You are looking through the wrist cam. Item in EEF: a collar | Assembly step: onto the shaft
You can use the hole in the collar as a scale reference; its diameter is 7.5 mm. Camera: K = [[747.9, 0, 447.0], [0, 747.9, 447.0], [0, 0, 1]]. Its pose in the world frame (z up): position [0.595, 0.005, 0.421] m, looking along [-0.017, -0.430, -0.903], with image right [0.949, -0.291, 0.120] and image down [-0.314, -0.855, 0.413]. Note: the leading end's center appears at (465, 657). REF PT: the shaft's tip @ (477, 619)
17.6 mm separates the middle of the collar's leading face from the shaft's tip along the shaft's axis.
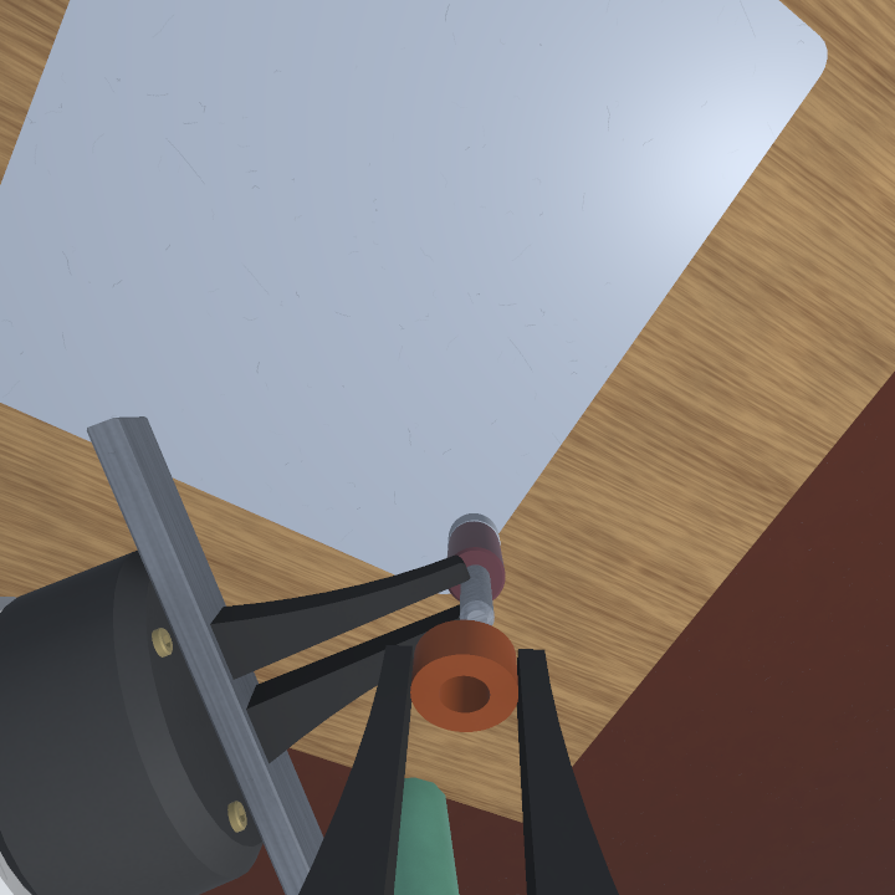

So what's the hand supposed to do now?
Swing the collar's back end 23° to the near side, pivoting on its leading end. Move the collar 2.1 mm right. Then slide it straight on.
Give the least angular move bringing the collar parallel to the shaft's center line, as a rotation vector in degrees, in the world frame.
[-22, 7, -4]
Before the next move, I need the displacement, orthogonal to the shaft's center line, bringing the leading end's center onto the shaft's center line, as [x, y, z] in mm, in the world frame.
[2.0, -0.6, 0.3]
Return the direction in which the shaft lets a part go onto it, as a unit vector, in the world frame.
[0.04, -0.35, -0.94]
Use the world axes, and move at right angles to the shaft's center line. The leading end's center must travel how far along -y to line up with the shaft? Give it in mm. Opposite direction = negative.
0.6
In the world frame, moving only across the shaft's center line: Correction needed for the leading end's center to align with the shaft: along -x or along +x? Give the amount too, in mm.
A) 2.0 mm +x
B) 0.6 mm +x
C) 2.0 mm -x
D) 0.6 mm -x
A
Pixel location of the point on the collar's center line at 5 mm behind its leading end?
(464, 681)
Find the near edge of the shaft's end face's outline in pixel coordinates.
(476, 610)
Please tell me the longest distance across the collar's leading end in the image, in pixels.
102 px
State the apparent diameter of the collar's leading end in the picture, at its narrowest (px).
75 px
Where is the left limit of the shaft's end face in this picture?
(467, 620)
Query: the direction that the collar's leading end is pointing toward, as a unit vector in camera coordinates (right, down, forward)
[0.04, -0.48, 0.88]
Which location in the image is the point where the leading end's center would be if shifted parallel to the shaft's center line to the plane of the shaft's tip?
(465, 619)
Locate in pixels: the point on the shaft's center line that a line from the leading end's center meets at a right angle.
(478, 657)
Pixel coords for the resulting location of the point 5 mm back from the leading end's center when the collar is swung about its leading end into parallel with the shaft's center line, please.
(465, 670)
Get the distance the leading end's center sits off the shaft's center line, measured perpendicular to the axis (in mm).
2.1 mm
